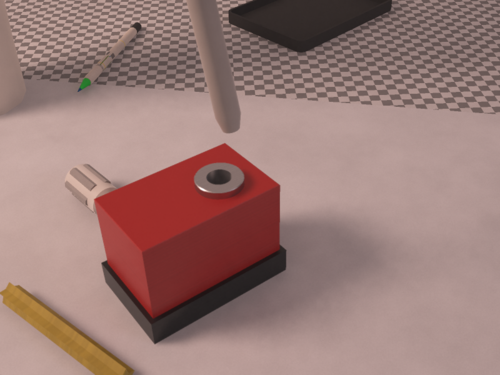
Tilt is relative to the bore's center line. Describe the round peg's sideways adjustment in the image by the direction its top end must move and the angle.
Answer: Right, 9°
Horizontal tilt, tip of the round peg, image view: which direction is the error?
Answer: Right
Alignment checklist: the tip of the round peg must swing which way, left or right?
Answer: left
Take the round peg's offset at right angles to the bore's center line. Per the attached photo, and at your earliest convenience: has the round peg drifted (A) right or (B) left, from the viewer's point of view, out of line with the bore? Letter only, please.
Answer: A
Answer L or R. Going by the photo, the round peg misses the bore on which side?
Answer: R
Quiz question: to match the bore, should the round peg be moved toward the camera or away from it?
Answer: Away from it
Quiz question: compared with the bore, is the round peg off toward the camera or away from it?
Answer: Toward it
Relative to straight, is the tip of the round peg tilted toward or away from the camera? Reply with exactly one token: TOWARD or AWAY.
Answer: TOWARD
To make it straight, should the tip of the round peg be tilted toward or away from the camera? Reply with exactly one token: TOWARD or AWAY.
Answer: AWAY
